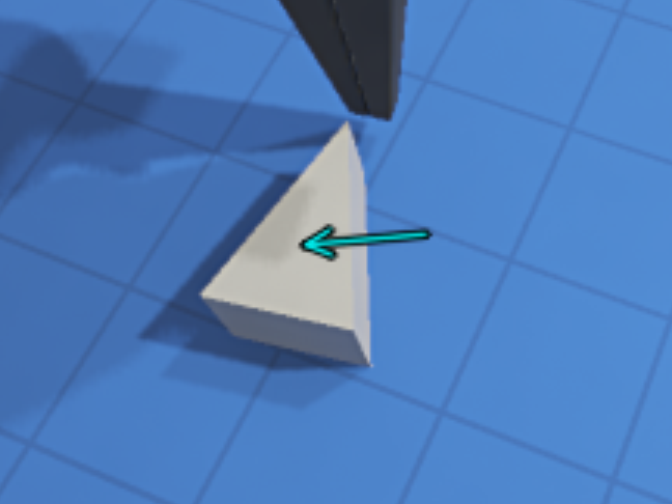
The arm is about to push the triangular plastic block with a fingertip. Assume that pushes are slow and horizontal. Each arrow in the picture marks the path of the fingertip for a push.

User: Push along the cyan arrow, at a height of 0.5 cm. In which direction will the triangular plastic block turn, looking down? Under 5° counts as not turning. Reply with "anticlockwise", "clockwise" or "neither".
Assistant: anticlockwise
